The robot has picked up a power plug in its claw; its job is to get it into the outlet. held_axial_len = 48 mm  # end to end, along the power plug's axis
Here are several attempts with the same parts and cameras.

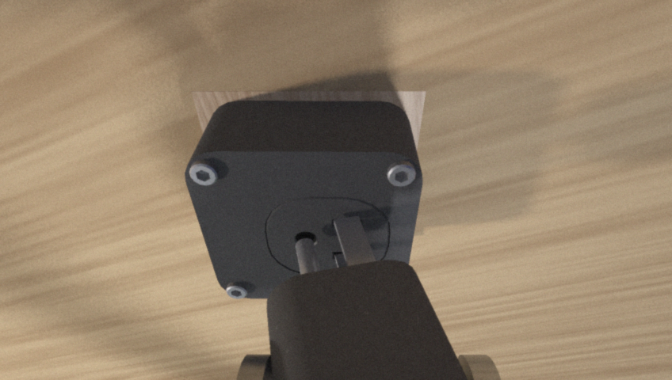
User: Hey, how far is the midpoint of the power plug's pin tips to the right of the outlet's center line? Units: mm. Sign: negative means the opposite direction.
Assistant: -0.2
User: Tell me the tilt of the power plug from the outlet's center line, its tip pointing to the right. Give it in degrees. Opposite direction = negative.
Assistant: -12.8
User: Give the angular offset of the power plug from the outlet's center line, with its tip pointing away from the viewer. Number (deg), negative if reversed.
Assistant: 3.9
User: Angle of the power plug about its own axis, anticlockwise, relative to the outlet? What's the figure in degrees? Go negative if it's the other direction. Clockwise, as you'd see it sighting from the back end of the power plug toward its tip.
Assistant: 0.3
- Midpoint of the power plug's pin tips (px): (326, 240)
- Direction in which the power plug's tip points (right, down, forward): [-0.21, -0.59, 0.78]

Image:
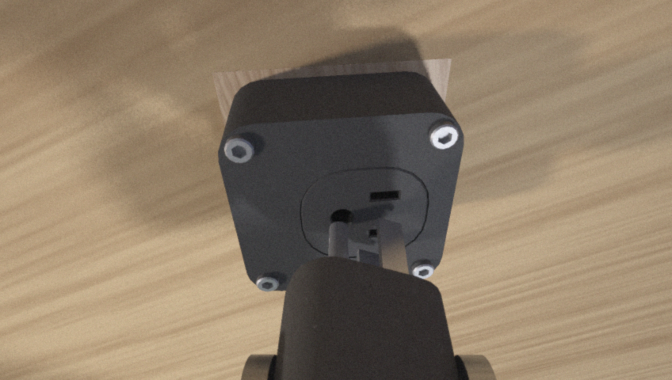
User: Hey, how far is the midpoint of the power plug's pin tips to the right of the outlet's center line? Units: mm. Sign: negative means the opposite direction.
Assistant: -2.0
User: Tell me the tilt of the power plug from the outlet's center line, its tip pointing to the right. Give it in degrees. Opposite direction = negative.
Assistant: 5.9
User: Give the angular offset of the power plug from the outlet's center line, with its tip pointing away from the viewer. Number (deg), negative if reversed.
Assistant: -1.8
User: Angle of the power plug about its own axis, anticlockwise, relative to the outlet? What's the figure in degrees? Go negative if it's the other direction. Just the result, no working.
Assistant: -22.0
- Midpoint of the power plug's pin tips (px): (360, 232)
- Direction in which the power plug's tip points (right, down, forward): [0.02, -0.65, 0.76]
